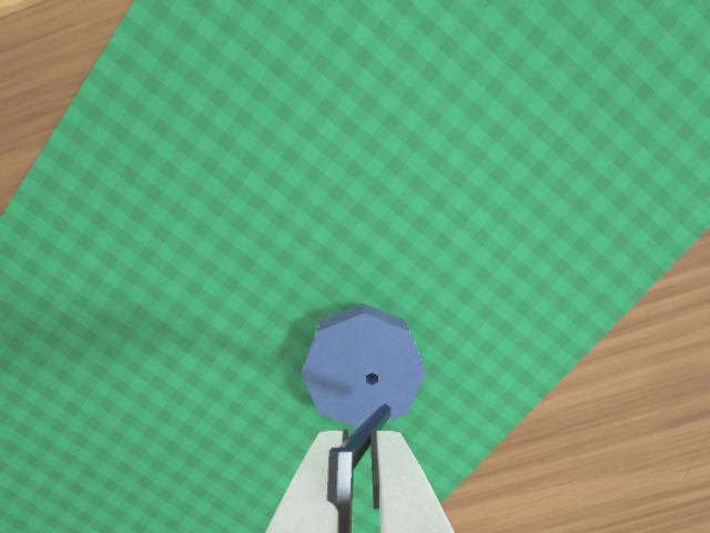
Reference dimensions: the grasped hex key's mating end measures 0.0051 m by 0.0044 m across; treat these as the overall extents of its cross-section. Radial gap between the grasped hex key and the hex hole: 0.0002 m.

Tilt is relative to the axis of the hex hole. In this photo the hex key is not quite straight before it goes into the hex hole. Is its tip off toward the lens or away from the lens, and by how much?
Away from the lens, 24°
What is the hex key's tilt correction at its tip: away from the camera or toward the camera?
The tip needs 24° toward the camera.
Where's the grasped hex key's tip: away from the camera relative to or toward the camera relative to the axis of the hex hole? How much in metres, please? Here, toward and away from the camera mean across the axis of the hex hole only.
Away, 0.0051 m
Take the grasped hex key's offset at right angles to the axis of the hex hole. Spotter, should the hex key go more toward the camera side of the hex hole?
Yes
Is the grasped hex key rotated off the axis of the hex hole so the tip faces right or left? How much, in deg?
Right, 8°
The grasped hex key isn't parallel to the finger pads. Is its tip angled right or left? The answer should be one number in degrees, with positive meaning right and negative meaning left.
10
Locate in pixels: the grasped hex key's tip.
[385, 410]
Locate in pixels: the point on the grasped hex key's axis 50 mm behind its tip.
[362, 438]
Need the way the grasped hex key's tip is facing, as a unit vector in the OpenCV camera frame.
[0.17, 0.18, 0.97]
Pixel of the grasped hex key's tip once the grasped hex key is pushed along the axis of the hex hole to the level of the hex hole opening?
[382, 390]
